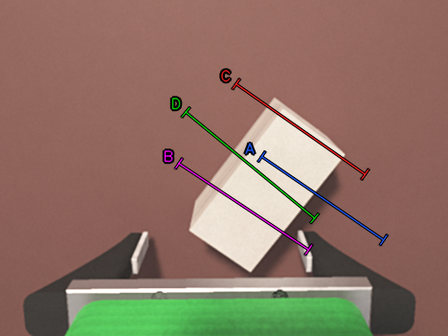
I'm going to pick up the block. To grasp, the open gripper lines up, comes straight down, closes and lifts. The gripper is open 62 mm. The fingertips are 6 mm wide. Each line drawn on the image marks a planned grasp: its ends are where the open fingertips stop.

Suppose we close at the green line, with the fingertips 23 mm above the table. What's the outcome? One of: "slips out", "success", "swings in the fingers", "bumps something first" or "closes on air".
success
